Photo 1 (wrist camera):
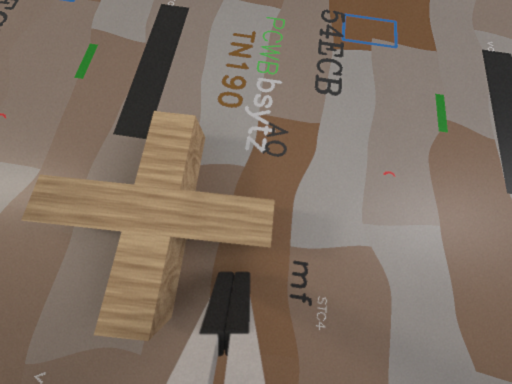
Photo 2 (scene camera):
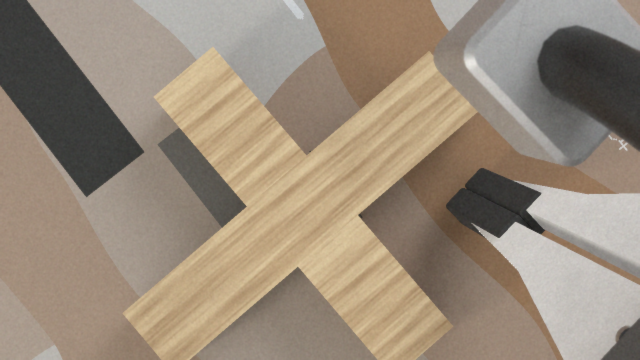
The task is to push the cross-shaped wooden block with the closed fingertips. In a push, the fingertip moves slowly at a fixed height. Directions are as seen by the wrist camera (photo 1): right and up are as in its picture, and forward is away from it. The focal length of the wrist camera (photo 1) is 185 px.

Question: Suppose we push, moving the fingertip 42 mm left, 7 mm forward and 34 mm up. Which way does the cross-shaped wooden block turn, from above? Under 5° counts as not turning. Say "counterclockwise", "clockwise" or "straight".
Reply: straight

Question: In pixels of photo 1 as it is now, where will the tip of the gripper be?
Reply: (171, 222)
